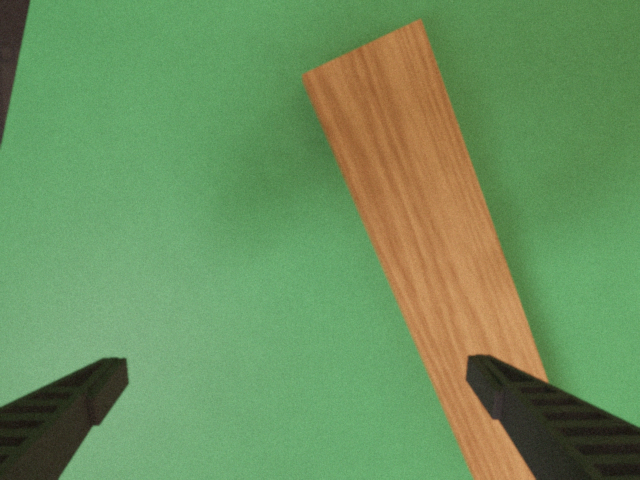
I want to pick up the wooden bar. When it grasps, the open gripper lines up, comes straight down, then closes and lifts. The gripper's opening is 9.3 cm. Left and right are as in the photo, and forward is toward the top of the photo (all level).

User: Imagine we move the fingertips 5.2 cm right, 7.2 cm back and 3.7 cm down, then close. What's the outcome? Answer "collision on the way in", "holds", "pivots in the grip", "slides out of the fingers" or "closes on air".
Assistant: slides out of the fingers
